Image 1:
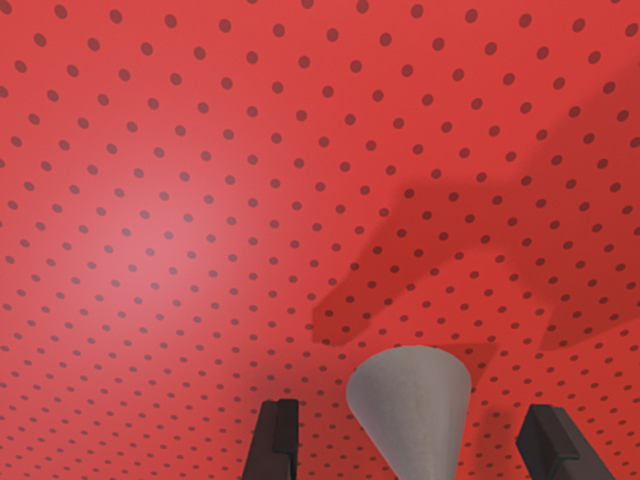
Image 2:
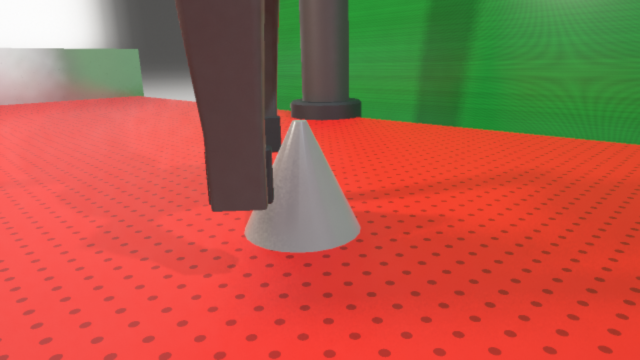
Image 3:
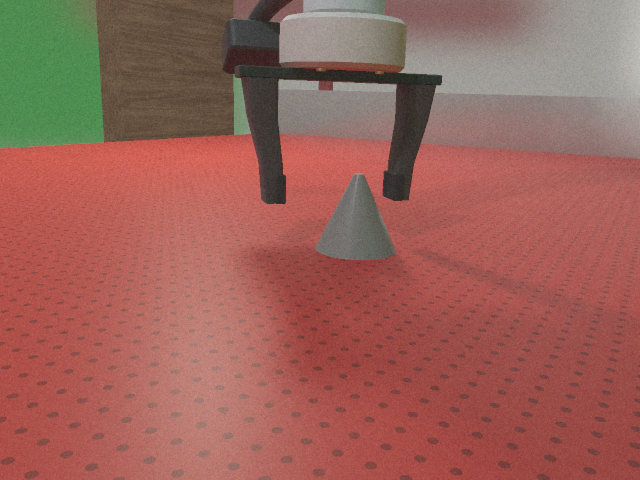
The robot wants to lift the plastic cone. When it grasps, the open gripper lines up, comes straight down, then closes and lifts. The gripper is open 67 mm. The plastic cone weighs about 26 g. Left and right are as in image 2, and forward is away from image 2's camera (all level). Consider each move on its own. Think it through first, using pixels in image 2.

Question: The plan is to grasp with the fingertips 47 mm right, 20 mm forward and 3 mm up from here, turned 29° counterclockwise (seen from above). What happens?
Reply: Open fingertips: (329, 138) and (433, 164)
Their height above the table: 30 mm
Way in: clear.
Between the pads: nothing. They close 15 mm to the side of it.
Answer: The fingers miss it, and close on air.

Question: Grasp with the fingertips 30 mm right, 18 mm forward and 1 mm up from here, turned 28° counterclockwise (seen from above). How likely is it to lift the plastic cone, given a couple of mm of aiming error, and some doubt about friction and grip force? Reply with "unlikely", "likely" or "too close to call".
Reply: Open fingertips: (295, 145) and (384, 174)
Their height above the table: 27 mm
Way in: clear.
The fingers overlap it by 5 mm from their tips.
They only catch its edge, so the first finger pushes it aside.
Answer: unlikely
